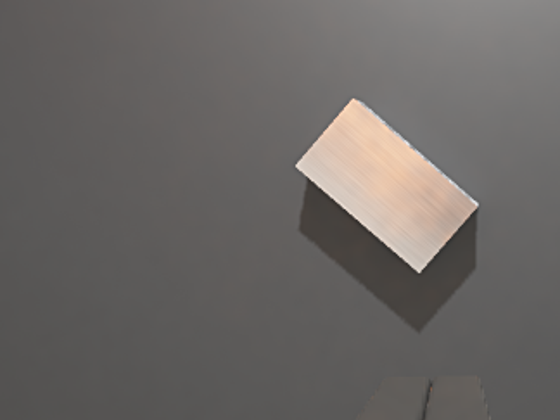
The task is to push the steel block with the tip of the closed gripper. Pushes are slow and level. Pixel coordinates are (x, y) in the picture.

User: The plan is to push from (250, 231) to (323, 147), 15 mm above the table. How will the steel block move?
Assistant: It slides, and turns clockwise by about 30° (seen from above).
